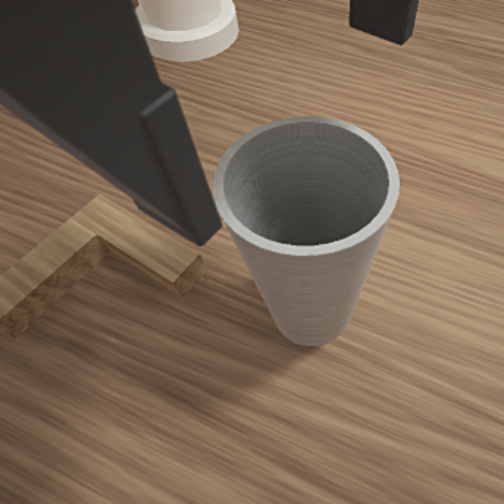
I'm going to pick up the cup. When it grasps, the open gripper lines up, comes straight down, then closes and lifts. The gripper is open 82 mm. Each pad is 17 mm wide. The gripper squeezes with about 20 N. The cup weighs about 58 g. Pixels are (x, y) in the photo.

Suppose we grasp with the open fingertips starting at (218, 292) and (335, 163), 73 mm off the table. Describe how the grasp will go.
It's held firmly, and lifts cleanly.
